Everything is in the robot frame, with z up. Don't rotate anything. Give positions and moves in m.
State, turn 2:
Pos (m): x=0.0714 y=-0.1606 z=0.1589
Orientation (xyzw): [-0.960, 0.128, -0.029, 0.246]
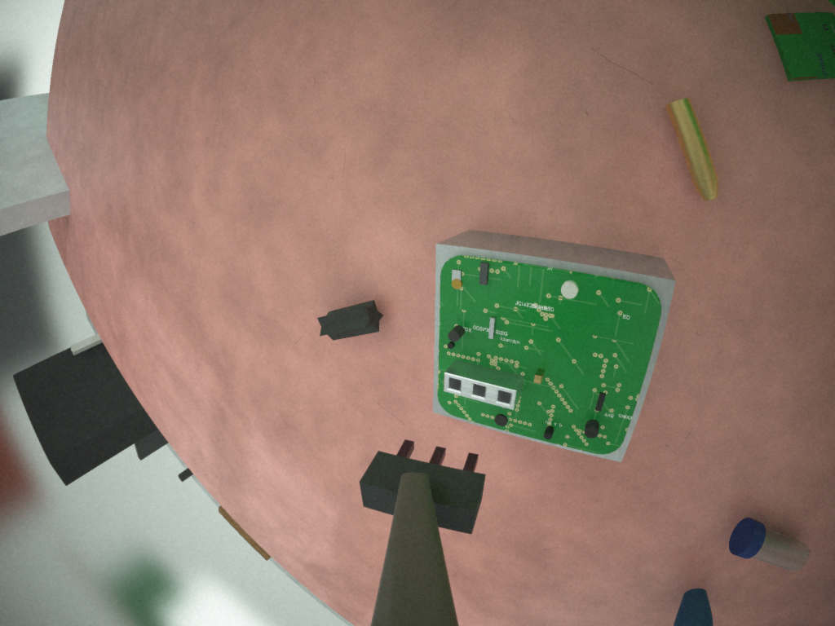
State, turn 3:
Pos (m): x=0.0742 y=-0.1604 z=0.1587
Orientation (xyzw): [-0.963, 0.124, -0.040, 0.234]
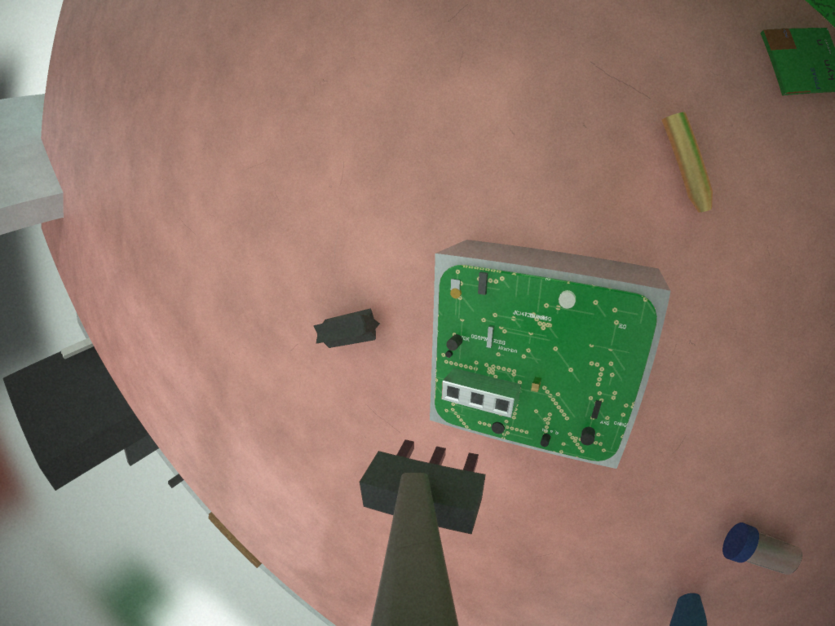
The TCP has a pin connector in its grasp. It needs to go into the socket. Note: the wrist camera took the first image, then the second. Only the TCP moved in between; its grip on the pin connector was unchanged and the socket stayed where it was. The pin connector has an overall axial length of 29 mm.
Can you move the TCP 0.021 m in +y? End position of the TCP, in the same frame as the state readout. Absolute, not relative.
x=0.0742 y=-0.1394 z=0.1587

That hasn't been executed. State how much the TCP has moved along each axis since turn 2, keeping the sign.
x=0.0028 y=0.0002 z=-0.0002
